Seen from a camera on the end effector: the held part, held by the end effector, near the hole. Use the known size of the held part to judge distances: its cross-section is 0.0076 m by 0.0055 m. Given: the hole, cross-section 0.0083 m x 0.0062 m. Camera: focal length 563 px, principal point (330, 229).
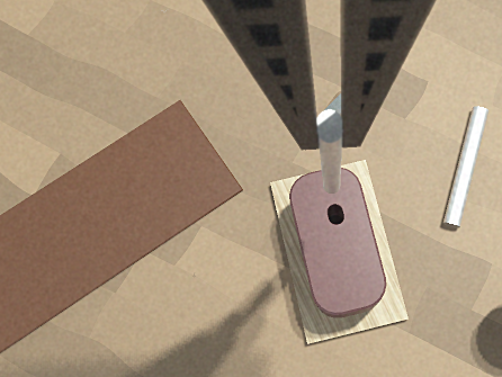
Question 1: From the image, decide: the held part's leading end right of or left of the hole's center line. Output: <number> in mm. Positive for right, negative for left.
-1
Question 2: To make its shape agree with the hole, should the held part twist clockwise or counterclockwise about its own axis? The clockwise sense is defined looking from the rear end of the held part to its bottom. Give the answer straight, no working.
Counterclockwise
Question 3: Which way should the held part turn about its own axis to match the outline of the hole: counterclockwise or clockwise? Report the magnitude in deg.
11° counterclockwise
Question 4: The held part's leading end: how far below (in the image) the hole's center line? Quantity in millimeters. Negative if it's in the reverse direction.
0
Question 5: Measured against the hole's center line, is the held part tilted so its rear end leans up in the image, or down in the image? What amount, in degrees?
4° down
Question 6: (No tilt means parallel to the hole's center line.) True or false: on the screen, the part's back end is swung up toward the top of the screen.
False
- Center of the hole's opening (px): (335, 214)
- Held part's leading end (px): (331, 182)
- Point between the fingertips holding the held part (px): (330, 138)
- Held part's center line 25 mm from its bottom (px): (330, 162)
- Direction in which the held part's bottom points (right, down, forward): [0.01, 0.13, 0.99]
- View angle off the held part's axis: 13°
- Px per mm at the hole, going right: 2.5
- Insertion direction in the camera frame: [0.02, 0.21, 0.98]
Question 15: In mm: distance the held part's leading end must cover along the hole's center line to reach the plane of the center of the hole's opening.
Unclear from nearly end-on: probably 40 to 63 mm. A side view would help.
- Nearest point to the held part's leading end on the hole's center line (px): (334, 181)
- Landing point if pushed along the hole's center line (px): (333, 214)
